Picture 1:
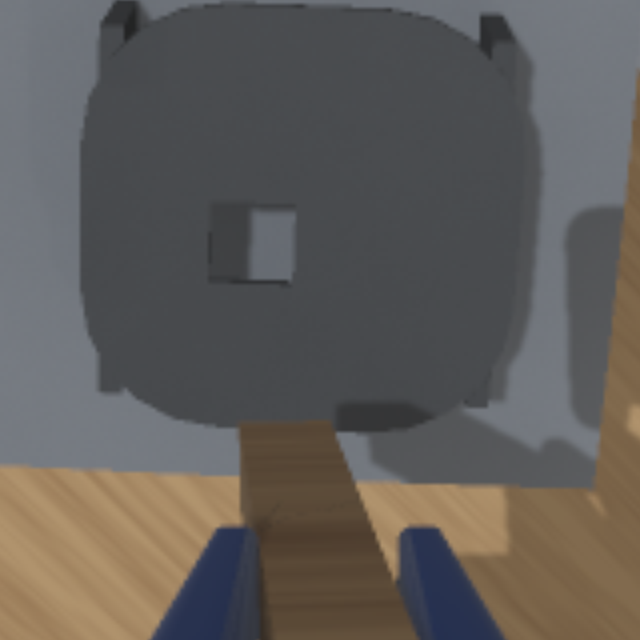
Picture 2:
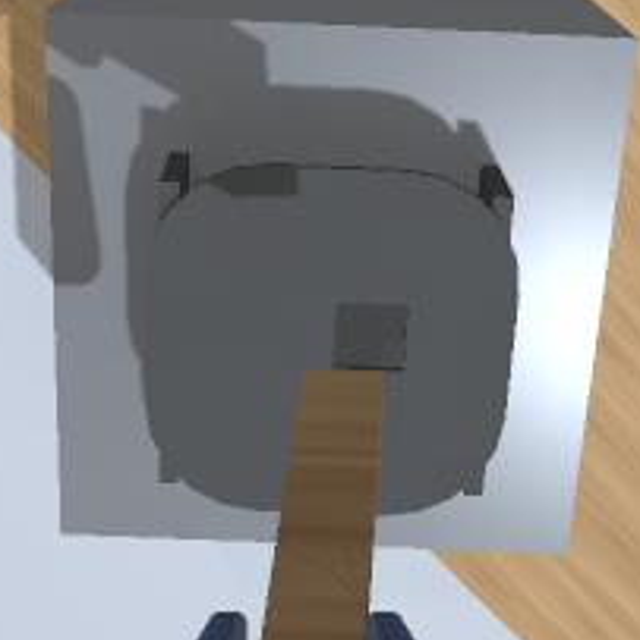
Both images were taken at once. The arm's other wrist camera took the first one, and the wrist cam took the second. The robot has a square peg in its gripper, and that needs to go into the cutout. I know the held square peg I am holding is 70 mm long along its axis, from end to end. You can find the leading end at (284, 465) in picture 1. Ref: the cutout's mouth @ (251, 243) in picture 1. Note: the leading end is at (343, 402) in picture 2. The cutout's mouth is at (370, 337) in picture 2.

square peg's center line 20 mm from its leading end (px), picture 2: (331, 509)

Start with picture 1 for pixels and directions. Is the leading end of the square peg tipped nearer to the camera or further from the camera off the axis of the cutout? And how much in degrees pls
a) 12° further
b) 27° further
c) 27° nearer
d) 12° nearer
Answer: a

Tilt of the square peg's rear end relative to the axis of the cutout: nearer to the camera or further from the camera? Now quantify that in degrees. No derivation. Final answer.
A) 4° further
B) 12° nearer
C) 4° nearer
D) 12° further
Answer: B

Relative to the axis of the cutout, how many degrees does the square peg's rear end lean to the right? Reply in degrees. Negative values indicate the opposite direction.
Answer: +4

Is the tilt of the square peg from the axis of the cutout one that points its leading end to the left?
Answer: yes

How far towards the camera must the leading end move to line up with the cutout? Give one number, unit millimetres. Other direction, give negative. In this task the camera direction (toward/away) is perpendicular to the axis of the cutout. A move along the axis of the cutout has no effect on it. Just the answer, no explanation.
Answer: +8.8

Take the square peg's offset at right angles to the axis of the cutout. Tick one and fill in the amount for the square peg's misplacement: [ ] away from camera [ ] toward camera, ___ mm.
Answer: Away from camera, 8.8 mm
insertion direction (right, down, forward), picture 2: [0.00, -0.42, 0.91]
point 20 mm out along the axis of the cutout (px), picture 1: (244, 298)
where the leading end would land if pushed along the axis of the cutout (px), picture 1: (292, 312)
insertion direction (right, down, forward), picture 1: [0.00, -0.35, 0.94]
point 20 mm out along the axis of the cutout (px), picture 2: (375, 390)
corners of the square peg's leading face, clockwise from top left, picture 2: (303, 367), (383, 371), (382, 435), (304, 432)
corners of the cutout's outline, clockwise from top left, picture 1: (209, 201), (295, 204), (292, 285), (207, 282)
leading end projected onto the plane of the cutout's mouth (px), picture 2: (336, 279)
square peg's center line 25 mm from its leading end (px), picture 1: (302, 533)
